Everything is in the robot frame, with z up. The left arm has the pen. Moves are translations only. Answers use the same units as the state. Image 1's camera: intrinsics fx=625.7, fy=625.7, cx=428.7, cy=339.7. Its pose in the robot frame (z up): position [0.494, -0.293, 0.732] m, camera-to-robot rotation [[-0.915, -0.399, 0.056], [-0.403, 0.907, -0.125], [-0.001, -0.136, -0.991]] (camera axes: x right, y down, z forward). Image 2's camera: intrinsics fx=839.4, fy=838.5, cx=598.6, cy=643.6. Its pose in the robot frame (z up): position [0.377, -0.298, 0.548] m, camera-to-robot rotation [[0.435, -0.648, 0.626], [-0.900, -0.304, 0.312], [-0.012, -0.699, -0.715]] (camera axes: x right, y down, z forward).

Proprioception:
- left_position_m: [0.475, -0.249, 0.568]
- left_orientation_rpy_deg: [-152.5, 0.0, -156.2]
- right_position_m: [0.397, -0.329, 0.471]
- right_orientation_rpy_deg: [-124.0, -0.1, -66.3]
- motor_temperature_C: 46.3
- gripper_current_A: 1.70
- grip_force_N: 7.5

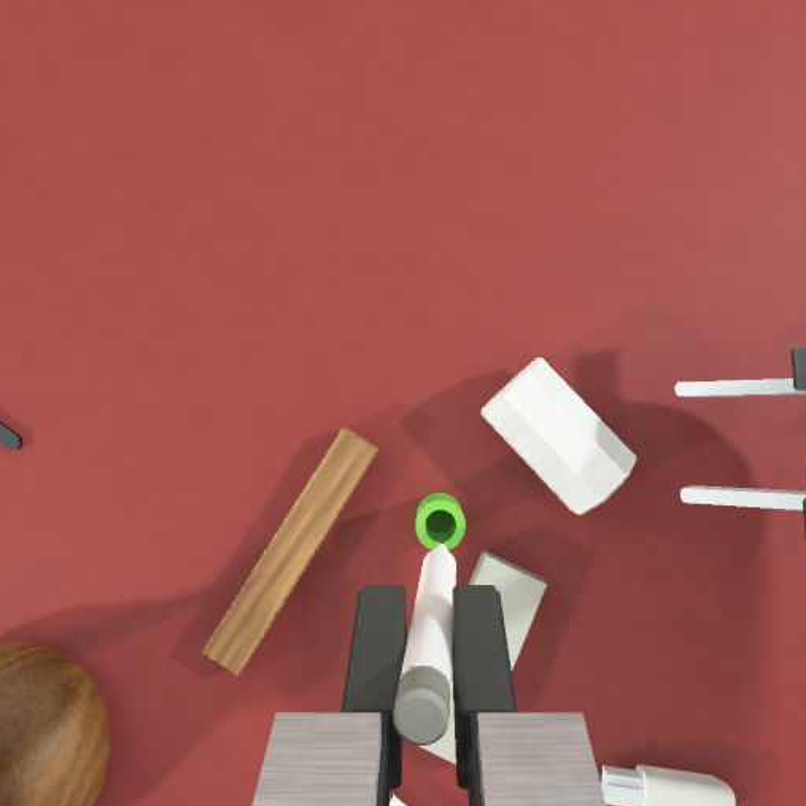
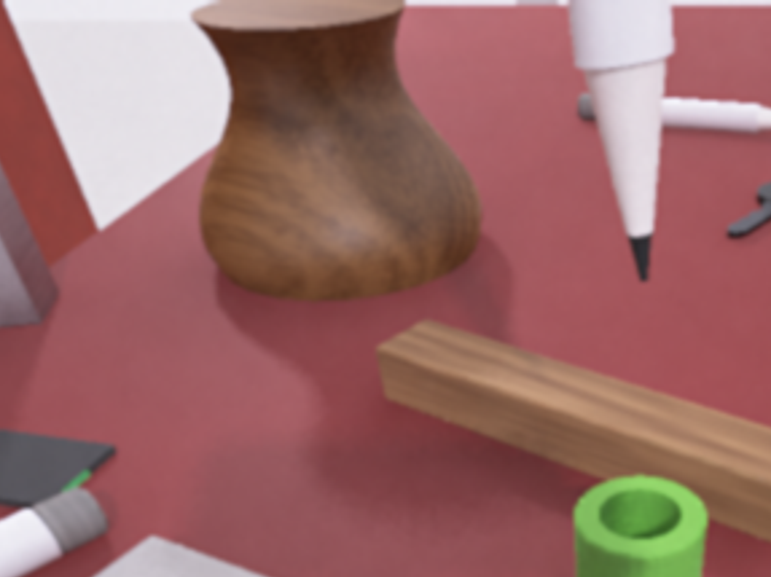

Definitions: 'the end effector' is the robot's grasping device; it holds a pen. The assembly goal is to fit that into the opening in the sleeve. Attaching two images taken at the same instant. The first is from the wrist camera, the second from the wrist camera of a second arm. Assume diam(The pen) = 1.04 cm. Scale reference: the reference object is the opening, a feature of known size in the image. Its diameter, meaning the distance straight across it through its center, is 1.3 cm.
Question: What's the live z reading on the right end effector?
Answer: 0.471 m

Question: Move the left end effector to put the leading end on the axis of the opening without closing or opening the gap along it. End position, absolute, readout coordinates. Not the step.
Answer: [0.475, -0.249, 0.568]

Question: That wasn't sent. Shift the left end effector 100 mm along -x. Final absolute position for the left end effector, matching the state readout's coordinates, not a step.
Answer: [0.375, -0.249, 0.568]
